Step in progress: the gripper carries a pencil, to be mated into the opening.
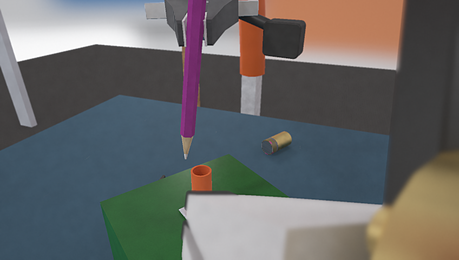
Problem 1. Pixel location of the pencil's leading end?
x=185, y=158
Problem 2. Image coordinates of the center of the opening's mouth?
x=201, y=170
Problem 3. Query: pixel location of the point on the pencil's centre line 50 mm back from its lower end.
x=189, y=102
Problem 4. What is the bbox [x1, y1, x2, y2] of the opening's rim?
[192, 165, 209, 175]
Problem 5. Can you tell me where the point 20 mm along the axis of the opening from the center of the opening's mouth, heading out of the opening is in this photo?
x=200, y=148
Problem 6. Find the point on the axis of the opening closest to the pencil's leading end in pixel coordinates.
x=200, y=163
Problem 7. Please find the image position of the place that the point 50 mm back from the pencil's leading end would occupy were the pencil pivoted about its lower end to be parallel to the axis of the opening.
x=181, y=100
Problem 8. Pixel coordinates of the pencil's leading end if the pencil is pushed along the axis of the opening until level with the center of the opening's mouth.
x=186, y=166
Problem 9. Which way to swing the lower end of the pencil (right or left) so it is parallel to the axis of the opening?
right
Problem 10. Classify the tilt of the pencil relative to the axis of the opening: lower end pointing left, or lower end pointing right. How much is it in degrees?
left, 7 degrees
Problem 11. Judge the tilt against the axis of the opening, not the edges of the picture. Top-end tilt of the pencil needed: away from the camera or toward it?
The top end needs tilting 4° away from the camera.
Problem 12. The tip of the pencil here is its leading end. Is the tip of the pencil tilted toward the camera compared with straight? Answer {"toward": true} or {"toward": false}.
{"toward": false}
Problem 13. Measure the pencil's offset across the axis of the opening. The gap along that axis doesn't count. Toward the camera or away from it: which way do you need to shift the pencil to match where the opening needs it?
Toward
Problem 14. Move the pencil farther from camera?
No
